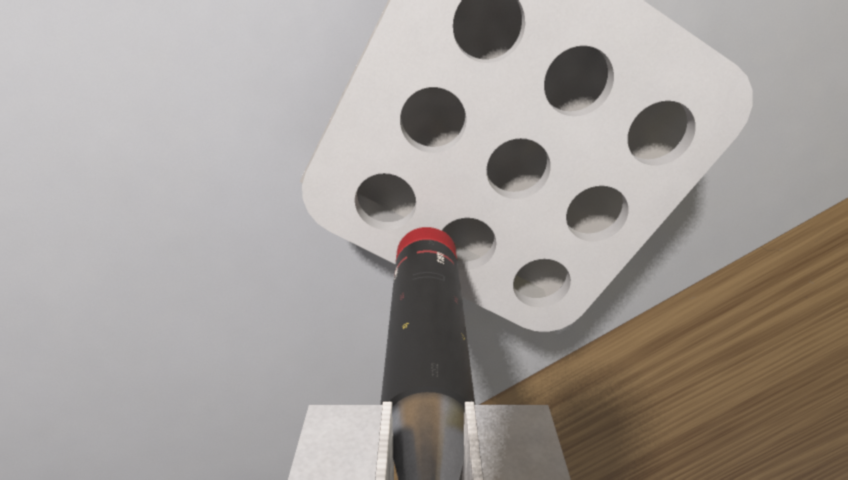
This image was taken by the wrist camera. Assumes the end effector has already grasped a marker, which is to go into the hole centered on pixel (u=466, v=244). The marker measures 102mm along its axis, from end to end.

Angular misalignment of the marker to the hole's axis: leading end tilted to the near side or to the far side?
Far side

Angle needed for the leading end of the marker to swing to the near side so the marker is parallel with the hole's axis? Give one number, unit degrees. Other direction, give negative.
+3

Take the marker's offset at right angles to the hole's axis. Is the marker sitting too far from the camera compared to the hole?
No

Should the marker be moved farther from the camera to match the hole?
Yes

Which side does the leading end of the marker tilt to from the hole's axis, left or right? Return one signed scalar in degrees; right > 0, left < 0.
-1

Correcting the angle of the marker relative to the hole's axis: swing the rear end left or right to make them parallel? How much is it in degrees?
Left, 1°

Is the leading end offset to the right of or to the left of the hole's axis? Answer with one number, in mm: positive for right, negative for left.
-13

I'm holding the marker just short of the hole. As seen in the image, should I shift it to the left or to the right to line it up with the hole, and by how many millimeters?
To the right, 13 mm

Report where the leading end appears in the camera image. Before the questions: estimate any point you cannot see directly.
(426, 252)

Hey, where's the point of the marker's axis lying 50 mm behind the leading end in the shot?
(427, 349)

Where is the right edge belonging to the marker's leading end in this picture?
(452, 251)

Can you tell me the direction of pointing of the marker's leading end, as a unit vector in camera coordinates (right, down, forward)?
[0.00, -0.42, 0.91]

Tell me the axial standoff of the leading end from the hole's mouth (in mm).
7 mm

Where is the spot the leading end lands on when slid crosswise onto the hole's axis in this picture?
(467, 255)

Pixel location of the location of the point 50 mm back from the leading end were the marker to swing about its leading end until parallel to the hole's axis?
(423, 359)

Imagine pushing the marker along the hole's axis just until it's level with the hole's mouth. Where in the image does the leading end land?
(426, 241)

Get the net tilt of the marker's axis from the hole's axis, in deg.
3°
